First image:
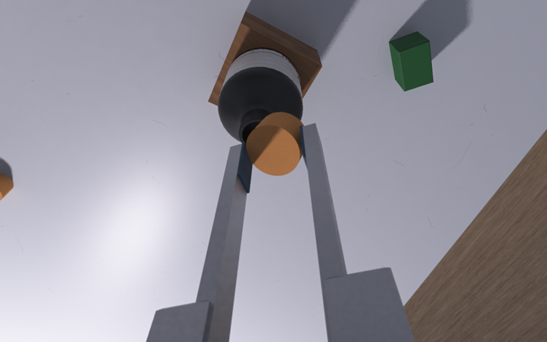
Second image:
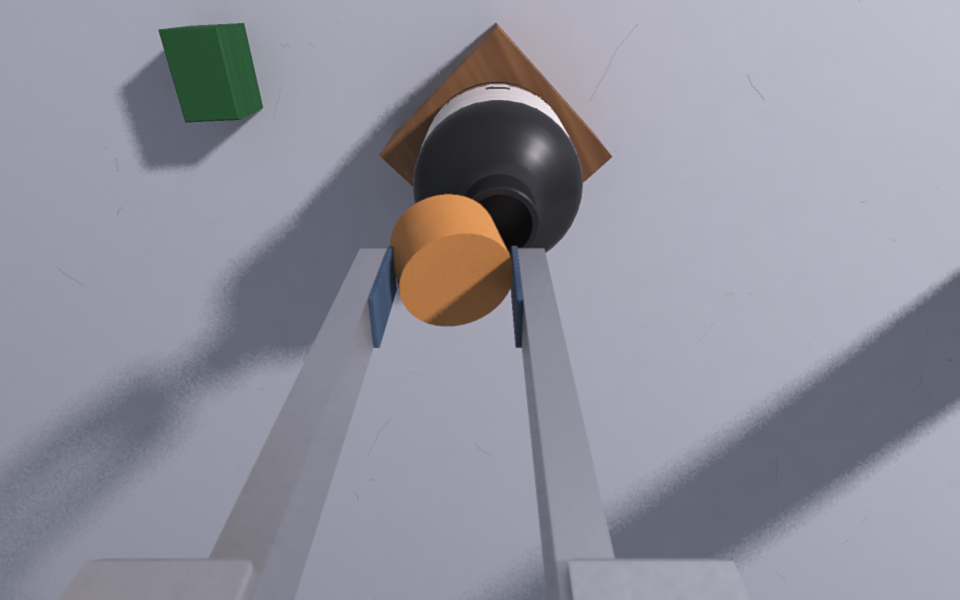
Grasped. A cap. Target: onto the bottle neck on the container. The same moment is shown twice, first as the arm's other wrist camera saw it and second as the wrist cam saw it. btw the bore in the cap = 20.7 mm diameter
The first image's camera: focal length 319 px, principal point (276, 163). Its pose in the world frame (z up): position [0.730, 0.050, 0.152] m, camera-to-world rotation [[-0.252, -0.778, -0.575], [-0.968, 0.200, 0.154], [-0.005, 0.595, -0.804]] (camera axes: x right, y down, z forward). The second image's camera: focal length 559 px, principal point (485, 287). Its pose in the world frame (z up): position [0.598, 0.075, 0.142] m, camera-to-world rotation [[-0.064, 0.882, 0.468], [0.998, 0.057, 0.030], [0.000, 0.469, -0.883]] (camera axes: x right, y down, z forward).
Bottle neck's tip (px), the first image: (257, 135)
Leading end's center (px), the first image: (283, 136)
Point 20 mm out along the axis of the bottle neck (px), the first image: (255, 158)
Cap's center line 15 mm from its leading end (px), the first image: (273, 150)
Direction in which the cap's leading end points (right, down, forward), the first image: [0.31, -0.48, 0.82]
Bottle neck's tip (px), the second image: (500, 225)
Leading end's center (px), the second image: (443, 241)
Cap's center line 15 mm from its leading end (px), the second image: (456, 279)
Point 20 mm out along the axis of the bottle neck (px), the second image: (502, 260)
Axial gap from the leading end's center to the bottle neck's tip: 8.3 mm
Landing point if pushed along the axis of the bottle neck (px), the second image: (445, 227)
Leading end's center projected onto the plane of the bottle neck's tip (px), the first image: (282, 127)
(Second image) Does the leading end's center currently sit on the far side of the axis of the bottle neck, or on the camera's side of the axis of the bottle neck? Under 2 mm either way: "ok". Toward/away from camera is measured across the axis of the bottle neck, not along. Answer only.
ok
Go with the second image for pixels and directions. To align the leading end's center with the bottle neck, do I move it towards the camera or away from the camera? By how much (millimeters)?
Towards, 1.4 mm
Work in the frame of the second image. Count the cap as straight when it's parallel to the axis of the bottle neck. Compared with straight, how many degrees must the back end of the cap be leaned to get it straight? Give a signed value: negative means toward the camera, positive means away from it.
-11°
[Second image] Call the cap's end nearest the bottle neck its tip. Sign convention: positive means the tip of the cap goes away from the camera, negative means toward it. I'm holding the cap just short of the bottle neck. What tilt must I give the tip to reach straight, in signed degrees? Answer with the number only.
11
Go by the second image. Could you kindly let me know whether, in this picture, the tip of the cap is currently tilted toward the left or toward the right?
The tip is tilted toward the left.
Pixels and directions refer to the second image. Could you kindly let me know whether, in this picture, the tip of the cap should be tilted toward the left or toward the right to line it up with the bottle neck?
The tip should be tilted toward the right.
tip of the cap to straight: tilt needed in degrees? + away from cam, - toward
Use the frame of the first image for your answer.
-5°
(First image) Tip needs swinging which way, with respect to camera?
Toward the camera.
